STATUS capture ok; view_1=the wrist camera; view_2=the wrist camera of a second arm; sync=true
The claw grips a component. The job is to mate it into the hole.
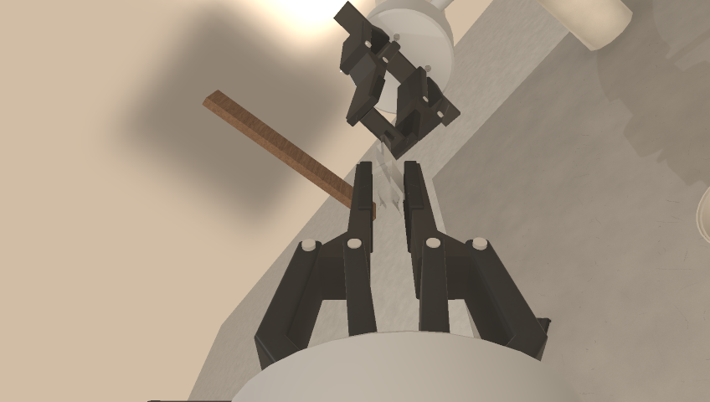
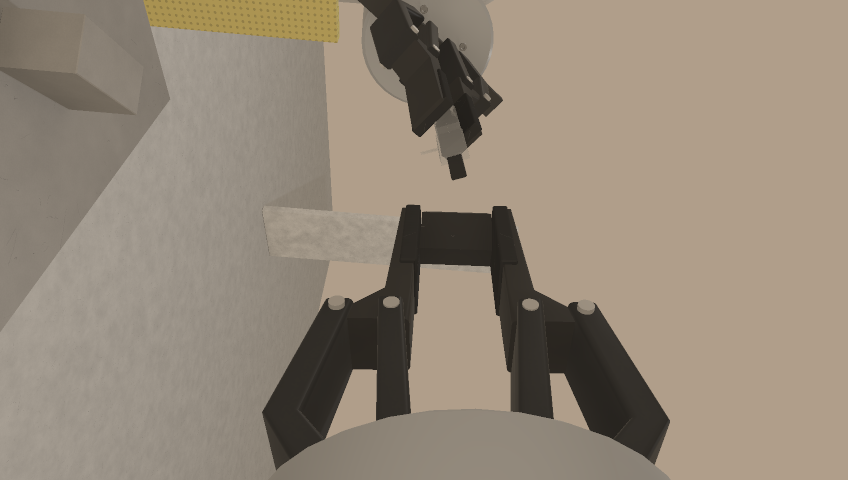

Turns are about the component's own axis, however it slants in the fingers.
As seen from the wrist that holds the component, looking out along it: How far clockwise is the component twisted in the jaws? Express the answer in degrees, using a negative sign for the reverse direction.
-32
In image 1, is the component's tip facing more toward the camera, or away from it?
away
